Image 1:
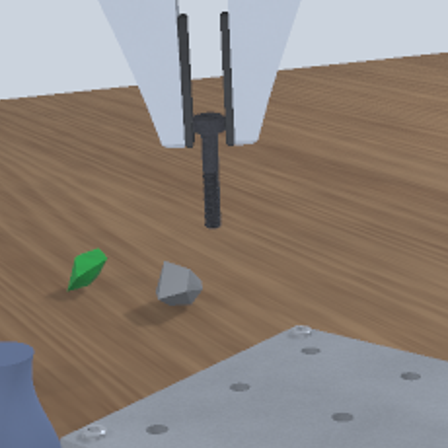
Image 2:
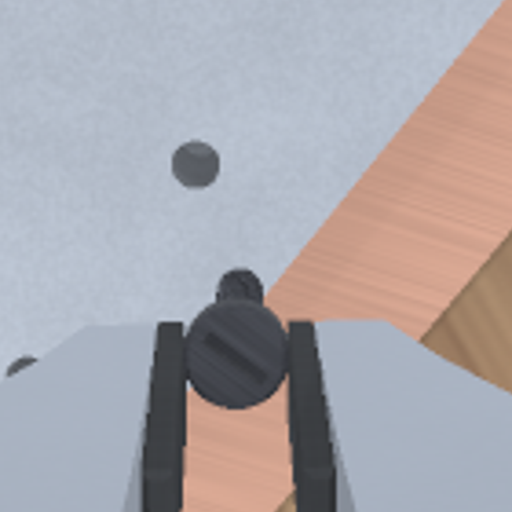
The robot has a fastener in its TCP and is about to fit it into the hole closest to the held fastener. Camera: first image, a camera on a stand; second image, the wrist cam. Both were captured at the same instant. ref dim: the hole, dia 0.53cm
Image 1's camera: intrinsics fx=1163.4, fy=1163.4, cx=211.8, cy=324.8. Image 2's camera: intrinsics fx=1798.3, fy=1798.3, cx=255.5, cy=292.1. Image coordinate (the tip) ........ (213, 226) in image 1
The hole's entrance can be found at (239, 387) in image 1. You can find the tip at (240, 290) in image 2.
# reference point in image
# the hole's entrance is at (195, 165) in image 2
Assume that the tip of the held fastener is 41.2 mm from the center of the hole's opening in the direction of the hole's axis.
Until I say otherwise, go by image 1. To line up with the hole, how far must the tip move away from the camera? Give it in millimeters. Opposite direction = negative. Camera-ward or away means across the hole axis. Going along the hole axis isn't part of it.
-2
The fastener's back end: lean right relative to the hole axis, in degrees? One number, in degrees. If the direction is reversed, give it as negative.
-1
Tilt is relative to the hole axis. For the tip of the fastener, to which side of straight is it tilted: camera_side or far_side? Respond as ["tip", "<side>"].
["tip", "far_side"]
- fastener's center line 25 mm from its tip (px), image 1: (208, 124)
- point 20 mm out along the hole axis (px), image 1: (237, 311)
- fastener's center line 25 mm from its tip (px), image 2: (236, 353)
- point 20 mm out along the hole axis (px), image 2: (187, 211)
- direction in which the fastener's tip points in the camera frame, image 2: [0.00, -0.18, 0.98]
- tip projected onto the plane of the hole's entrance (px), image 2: (246, 179)
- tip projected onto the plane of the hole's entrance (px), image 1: (217, 385)
